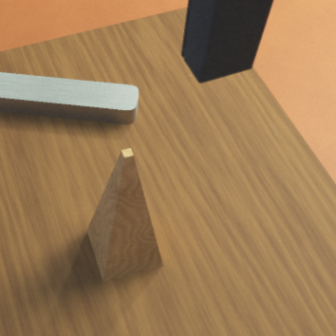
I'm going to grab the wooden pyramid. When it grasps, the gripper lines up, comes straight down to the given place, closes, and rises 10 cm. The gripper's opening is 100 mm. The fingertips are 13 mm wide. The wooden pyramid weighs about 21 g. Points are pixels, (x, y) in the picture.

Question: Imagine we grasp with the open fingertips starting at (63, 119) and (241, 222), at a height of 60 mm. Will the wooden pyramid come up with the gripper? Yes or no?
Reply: No
